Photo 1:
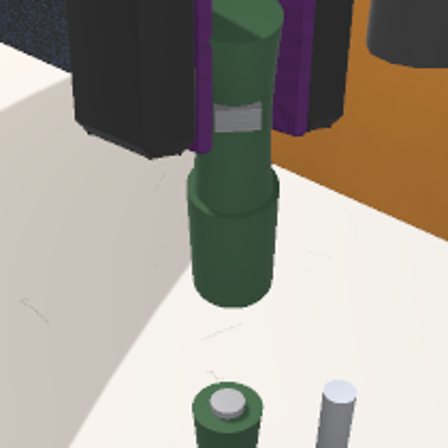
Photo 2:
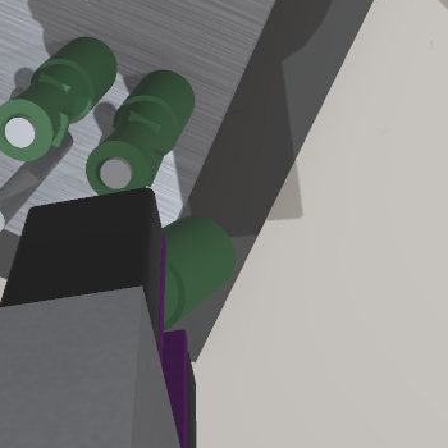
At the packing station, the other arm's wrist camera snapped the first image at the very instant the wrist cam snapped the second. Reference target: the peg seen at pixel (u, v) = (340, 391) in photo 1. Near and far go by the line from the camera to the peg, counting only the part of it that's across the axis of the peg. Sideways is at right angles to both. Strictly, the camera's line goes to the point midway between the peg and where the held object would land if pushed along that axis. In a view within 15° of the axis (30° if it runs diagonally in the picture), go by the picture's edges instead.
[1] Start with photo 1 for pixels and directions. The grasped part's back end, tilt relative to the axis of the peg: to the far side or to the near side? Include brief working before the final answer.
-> If it were straight, the grasped part would be seen about 55° from end-on
It's seen about 39° from end-on
Its back end leans 55 - 39 = 16° to the near side, so its leading end points to the far side
=> near side
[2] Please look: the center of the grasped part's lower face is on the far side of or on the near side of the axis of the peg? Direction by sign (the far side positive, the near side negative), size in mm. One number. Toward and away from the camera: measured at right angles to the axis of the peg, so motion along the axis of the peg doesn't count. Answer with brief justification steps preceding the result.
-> Photo 1: leading end at [232, 277], peg at [340, 391]
Photo 2: leading end at [197, 255], peg at [81, 260]
Let g be the gap along the axis, d the offset away from photo 1's camera, and s the offset to the right in photo 1
s ≈ -18.8 mm
In photo 1 it looks 15.8 mm out along the axis: 0.72 g + 0.69 d + 0.08 s = 15.8
In photo 2 it looks 15.5 mm across the axis (right is positive): 1.0 d - 0.08 s = 15.5
Solving: g = 10.6 mm, d = 14.0 mm
=> 14.0
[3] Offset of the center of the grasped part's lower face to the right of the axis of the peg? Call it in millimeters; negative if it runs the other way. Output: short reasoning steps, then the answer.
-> Leading end at [232, 277], peg at [340, 391]
Gap along the axis ≈ 10.4 mm
Pushed straight on, it lands at [232, 326]
Its miss has a component of 112.5 px left
Scale that way ≈ 5.99 px/mm
Offset = 112.5 / 5.99 = 18.8 mm
=> -18.8
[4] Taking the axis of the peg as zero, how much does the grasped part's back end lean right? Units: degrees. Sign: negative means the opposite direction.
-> 1
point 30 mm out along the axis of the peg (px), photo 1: [365, 228]
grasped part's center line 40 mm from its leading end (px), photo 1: [233, 65]
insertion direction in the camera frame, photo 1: [-0.04, 0.76, 0.65]
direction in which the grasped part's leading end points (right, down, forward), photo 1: [-0.04, 0.55, 0.83]
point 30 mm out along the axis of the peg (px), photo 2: [32, 341]
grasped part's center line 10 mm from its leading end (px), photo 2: [172, 271]
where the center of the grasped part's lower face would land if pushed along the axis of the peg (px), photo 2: [206, 230]
